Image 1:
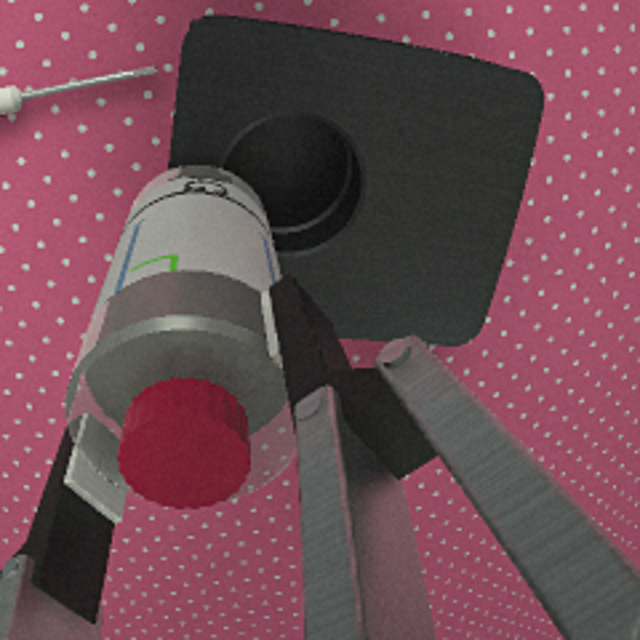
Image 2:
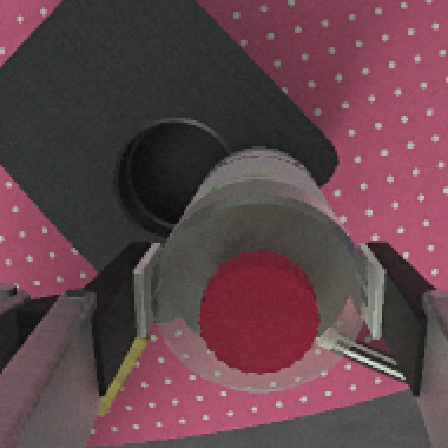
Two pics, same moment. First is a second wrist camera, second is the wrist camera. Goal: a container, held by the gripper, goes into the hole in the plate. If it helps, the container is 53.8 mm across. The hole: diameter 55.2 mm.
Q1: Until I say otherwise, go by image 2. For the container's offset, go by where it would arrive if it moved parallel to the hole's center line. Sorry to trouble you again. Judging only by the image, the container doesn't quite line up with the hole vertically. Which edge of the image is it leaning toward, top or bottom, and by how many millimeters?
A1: Bottom, 10.2 mm
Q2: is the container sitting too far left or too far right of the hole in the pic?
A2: too far right
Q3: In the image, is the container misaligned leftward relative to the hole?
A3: No
